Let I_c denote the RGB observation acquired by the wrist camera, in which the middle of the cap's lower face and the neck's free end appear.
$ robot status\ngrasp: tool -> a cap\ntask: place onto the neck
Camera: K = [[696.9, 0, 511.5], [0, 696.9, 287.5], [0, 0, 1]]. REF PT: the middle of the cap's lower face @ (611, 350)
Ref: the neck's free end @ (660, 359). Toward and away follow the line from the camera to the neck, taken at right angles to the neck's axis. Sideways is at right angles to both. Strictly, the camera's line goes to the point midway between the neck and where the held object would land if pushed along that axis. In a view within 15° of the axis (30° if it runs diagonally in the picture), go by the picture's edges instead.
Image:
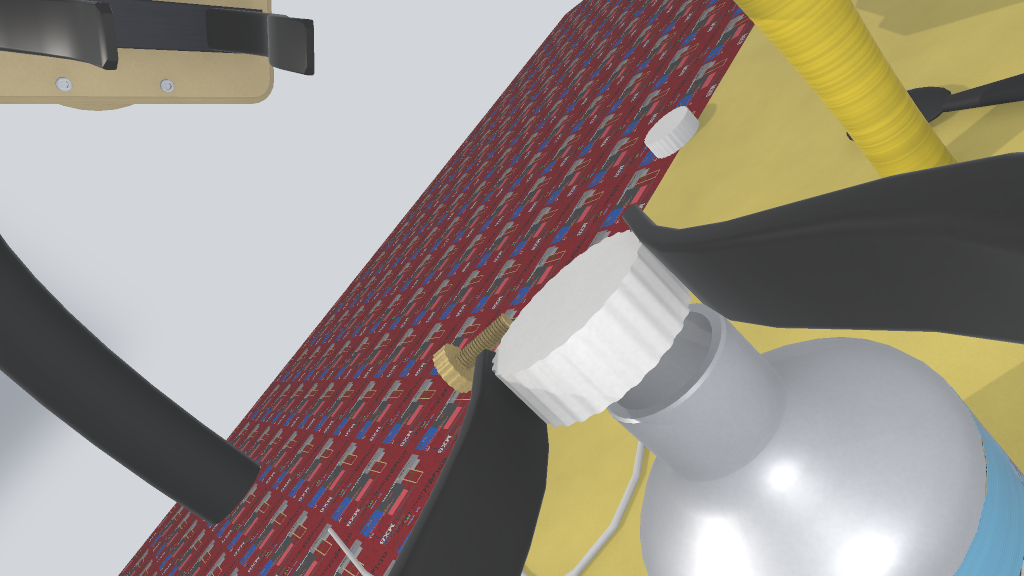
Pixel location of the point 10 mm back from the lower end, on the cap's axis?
(571, 308)

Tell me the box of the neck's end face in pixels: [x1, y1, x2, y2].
[605, 303, 721, 418]

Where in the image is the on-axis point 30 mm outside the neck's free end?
(545, 247)

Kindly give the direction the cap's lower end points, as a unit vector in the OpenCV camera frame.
[0.69, 0.69, 0.21]

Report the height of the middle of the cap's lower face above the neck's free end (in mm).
11.4

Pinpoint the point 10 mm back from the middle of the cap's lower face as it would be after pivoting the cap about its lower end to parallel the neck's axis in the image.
(571, 311)

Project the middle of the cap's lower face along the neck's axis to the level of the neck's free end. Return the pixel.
(655, 391)

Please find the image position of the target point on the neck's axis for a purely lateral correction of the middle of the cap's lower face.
(618, 318)

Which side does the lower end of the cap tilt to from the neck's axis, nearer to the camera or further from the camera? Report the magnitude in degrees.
7° nearer

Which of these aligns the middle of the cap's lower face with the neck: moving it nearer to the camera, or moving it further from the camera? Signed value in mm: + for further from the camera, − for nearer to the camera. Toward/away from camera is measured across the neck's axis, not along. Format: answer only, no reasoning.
+6.0

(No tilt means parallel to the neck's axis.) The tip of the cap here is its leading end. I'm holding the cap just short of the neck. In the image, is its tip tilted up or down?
Down

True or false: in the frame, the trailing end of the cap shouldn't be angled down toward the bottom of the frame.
False
